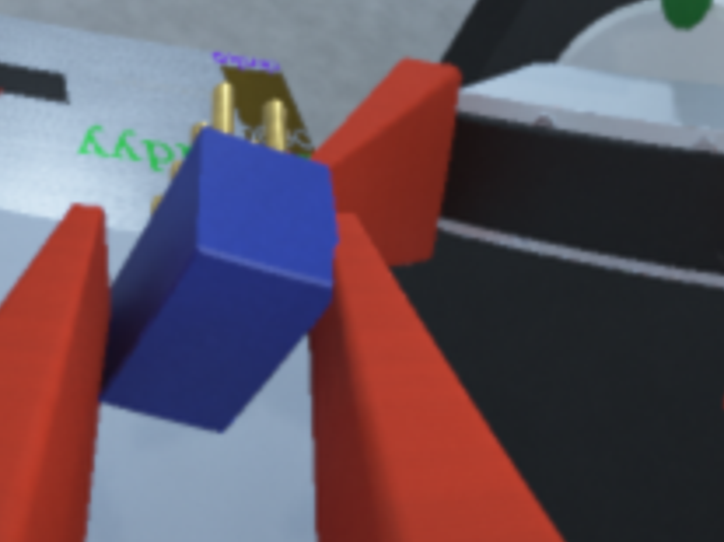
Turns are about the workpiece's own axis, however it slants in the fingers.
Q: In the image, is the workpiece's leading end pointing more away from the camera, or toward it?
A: Away
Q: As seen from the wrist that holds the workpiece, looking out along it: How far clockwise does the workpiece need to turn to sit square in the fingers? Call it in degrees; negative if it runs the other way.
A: -21.7
